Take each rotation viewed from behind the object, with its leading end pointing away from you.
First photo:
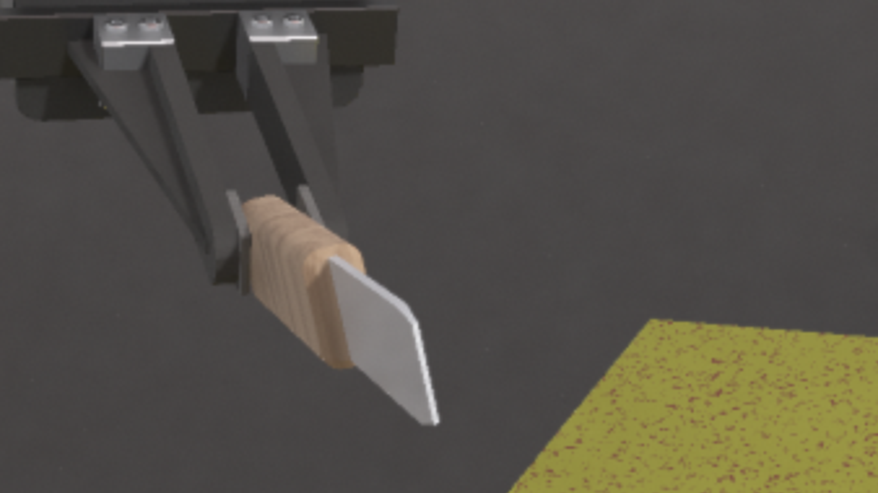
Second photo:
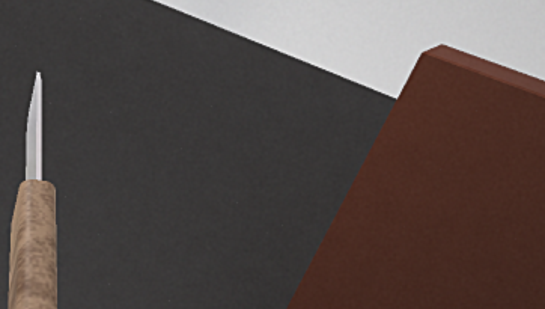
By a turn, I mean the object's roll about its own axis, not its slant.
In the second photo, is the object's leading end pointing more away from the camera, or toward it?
Away

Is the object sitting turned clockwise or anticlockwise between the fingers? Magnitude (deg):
Clockwise, 10°
